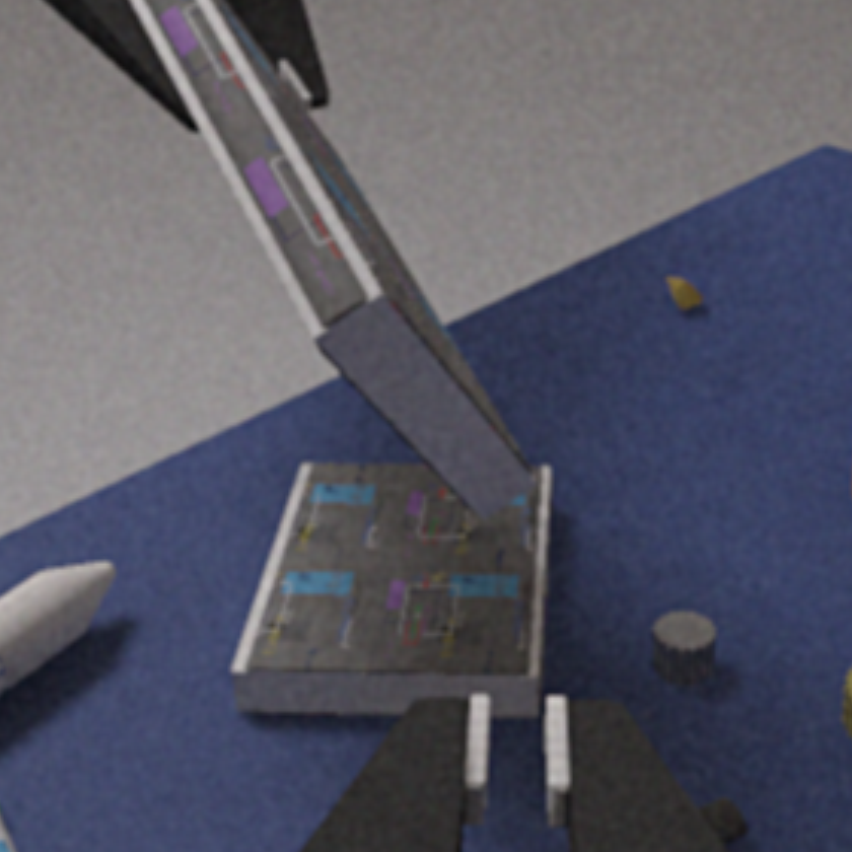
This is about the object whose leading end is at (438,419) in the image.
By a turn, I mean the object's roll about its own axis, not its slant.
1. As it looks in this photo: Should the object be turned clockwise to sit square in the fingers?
yes
